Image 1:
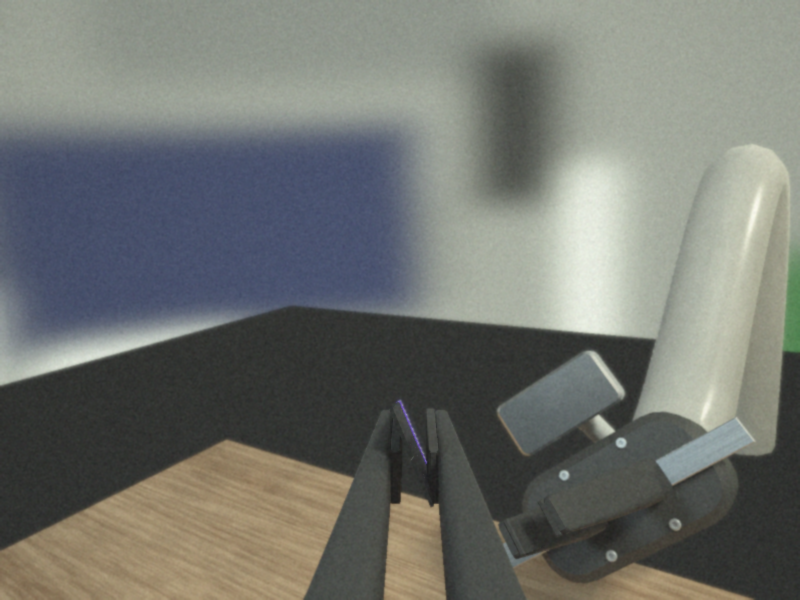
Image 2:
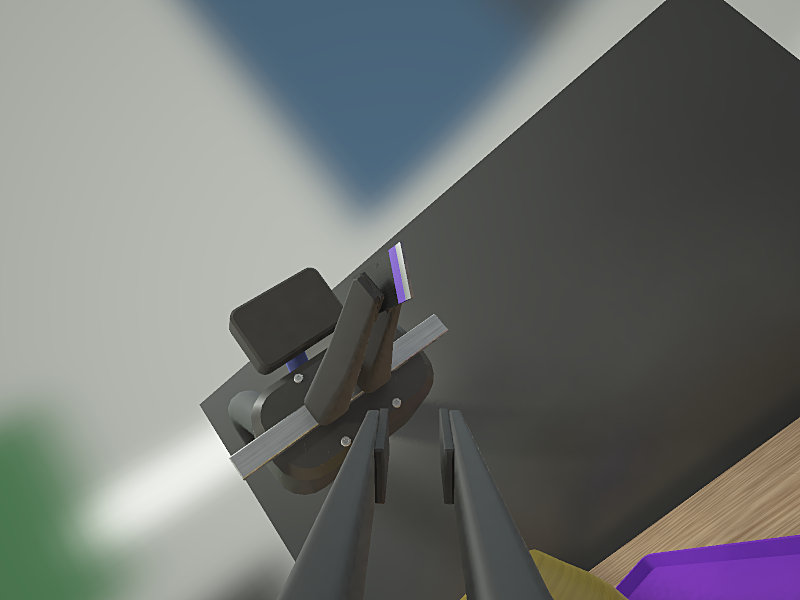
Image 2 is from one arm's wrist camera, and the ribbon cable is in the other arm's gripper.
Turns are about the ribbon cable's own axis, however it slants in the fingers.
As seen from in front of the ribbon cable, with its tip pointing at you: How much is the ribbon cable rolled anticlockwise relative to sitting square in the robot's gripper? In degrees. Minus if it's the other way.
-23
